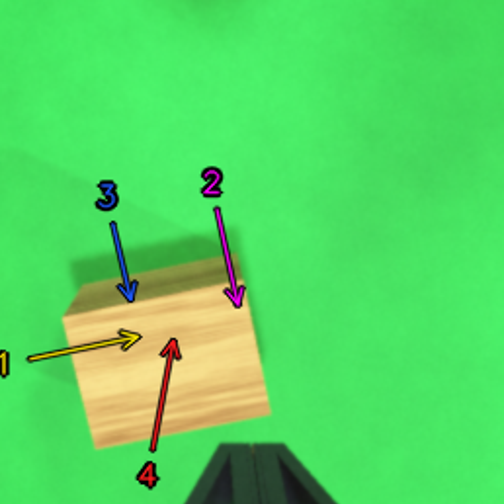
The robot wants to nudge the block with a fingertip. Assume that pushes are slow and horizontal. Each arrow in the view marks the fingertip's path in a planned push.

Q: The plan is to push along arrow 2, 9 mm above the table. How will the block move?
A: It slides, and turns clockwise by about 25° (seen from above).
